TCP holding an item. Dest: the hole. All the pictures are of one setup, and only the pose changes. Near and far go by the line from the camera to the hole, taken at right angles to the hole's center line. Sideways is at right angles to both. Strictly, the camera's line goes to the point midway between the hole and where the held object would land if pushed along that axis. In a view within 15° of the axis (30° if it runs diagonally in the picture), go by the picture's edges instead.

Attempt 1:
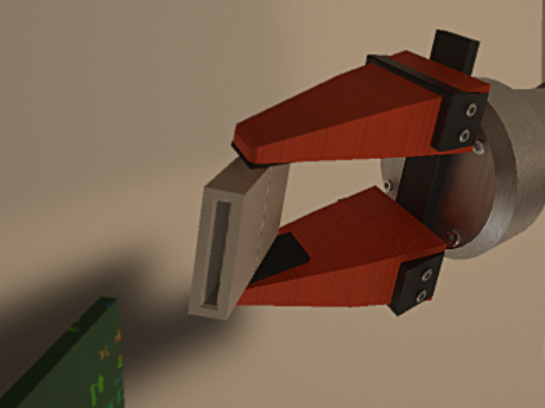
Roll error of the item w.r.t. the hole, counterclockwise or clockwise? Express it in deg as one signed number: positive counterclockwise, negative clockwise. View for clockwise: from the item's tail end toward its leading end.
4
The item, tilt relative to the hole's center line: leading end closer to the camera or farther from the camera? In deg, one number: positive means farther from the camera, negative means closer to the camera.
-4
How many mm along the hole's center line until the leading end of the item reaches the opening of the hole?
26 mm

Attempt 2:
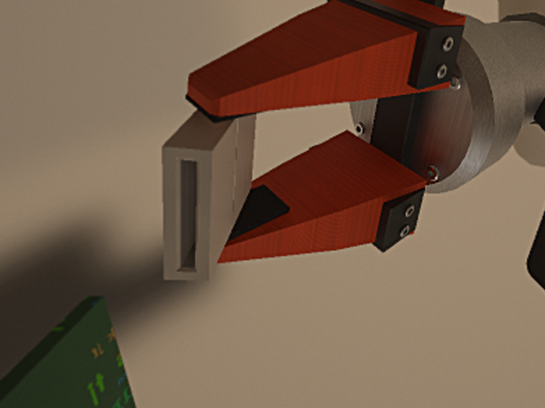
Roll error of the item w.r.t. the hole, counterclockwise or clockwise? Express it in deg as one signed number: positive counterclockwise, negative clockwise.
12
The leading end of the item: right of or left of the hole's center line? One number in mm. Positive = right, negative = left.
2
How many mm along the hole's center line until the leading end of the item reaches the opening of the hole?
22 mm
